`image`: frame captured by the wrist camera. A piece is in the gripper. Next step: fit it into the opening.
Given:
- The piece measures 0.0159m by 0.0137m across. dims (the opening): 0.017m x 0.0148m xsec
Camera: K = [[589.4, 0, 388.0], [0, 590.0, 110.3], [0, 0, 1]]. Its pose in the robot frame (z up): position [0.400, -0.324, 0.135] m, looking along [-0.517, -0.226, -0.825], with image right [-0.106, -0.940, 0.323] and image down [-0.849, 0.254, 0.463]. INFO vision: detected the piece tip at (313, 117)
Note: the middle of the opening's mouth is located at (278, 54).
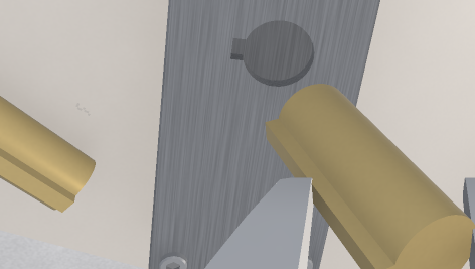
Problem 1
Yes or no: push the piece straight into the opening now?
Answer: No. Tilt the piece's tail end 16° to the left and 7° toward the viewer, pivoting on its leading end. Twist it 13° clockwise, as seen from its tail end. Move the piece 3.1 mm to the left and 4.6 mm toward the viewer. Then slide it straight in.
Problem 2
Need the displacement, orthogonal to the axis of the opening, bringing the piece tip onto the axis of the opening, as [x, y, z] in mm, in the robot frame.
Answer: [4.4, 3.3, -0.4]
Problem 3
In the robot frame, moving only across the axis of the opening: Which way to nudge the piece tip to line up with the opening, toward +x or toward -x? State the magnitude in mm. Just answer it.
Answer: 4.4 mm +x
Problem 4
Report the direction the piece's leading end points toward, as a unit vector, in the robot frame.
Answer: [0.08, 0.20, -0.98]
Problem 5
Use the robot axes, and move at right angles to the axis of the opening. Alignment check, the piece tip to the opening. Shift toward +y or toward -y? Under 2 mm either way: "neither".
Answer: +y
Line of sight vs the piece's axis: 39°
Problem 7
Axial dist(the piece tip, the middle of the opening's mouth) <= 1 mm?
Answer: No
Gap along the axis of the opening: 21.8 mm
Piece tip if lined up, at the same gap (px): (290, 100)
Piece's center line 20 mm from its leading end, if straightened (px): (331, 178)
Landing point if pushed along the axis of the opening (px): (298, 70)
